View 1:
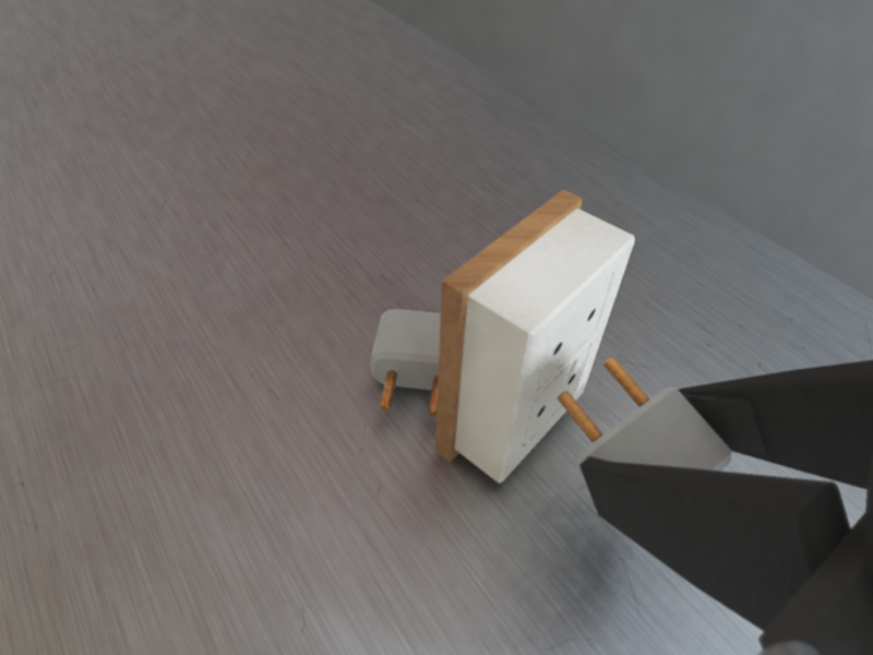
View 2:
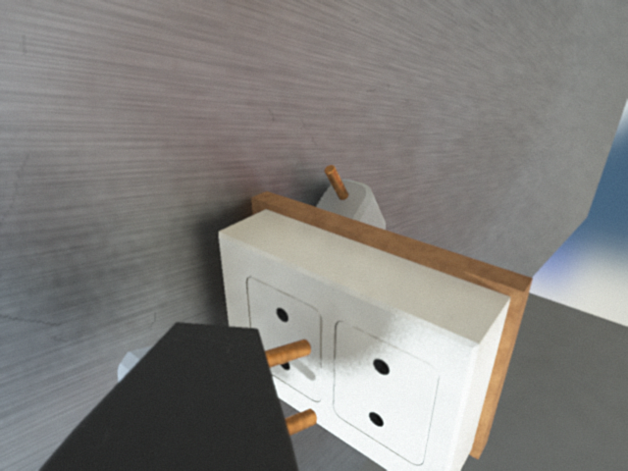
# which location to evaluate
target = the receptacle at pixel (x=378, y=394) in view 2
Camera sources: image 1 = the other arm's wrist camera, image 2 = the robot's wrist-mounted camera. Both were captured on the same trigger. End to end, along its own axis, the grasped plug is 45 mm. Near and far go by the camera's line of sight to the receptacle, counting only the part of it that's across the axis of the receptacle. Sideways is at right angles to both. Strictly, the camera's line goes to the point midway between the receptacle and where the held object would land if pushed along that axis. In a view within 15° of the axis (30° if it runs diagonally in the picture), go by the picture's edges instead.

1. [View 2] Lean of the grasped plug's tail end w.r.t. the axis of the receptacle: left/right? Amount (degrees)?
Left, 19°

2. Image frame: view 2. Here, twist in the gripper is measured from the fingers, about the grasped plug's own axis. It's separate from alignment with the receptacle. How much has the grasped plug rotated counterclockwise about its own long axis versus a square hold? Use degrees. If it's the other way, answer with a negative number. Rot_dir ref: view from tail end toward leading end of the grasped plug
21

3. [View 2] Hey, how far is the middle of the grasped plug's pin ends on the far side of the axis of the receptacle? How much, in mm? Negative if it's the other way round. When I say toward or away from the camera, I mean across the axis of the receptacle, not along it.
8

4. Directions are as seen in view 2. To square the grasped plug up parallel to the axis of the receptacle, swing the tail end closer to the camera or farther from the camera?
Farther

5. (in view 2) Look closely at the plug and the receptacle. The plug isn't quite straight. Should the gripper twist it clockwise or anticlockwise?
clockwise

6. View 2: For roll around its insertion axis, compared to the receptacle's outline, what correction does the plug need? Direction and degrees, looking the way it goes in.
Clockwise 21°

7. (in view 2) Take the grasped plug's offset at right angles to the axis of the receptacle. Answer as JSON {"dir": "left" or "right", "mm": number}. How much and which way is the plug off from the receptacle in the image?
{"dir": "left", "mm": 15}

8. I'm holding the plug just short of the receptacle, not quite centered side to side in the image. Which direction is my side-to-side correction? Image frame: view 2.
Rightward.

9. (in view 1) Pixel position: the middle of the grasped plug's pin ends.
[584, 376]

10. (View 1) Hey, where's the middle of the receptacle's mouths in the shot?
[575, 331]

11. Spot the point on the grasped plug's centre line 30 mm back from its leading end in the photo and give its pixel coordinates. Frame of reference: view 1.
[648, 452]

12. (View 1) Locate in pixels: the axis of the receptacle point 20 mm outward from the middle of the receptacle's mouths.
[632, 365]

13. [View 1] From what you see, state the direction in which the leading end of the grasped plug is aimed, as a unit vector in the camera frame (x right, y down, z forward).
[-0.57, -0.76, 0.32]

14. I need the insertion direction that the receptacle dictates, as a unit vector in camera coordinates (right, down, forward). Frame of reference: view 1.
[-0.75, -0.50, 0.44]

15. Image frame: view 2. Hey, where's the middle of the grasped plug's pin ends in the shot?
[310, 381]

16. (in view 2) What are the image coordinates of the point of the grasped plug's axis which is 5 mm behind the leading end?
[295, 387]

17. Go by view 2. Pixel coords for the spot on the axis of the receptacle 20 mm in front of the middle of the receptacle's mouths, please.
[333, 448]

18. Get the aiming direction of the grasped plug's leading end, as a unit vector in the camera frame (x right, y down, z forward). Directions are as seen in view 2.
[0.80, -0.10, 0.60]

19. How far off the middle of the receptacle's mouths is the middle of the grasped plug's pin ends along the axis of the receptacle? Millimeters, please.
7 mm

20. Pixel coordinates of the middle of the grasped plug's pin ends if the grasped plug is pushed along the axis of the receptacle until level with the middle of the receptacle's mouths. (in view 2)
[326, 365]

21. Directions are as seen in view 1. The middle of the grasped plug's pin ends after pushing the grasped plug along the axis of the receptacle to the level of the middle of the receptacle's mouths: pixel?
[565, 364]
